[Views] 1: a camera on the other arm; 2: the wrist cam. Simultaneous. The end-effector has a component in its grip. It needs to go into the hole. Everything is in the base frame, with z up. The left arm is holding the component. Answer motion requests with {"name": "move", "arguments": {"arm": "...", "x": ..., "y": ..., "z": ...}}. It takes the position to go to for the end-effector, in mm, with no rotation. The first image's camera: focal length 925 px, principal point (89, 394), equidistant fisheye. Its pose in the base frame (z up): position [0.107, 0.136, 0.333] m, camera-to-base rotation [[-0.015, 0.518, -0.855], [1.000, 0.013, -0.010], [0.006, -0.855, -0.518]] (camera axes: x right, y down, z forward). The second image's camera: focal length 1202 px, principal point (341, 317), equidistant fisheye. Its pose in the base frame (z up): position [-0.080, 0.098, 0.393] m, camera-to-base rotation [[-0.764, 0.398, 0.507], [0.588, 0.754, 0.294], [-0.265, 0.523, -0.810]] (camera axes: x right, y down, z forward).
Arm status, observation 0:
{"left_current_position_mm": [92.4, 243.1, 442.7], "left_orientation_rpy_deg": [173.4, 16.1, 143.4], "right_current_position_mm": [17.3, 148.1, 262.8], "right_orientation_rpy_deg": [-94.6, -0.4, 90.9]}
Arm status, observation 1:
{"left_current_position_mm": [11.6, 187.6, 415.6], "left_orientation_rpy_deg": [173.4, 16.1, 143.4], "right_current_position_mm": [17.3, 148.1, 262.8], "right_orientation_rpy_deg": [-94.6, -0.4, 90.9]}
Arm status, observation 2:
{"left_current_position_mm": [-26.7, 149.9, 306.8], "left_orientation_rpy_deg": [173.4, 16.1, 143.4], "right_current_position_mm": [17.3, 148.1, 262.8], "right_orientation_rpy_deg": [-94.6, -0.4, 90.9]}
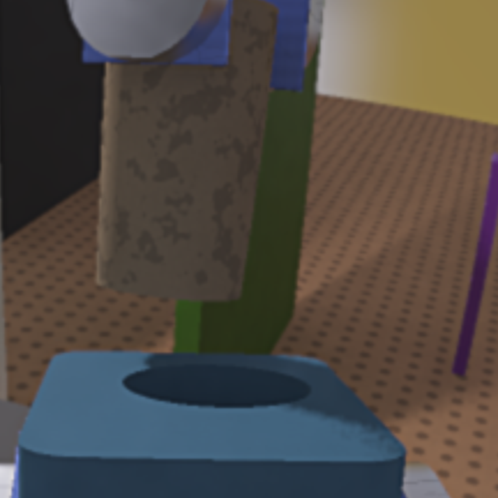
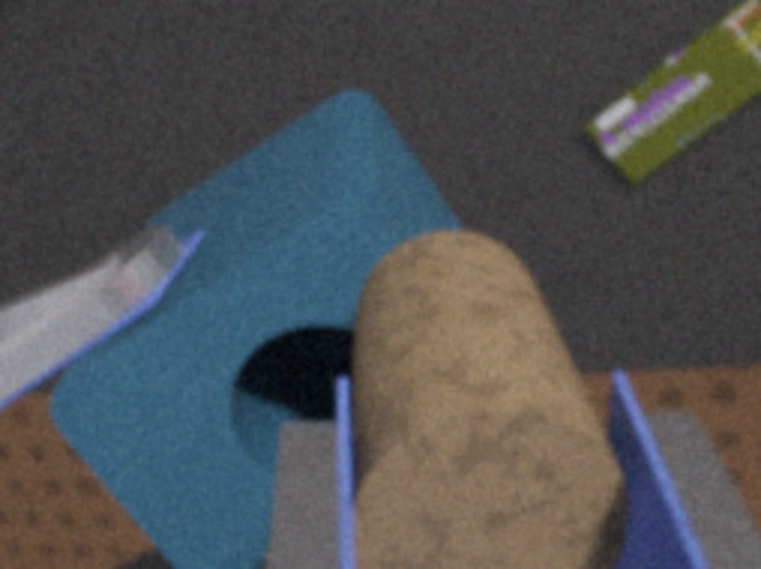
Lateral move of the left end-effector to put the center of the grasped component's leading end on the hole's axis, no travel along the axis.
{"name": "move", "arguments": {"arm": "left", "x": -5.4, "y": 154.8, "z": 313.5}}
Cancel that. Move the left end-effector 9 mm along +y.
{"name": "move", "arguments": {"arm": "left", "x": -26.7, "y": 158.9, "z": 306.8}}
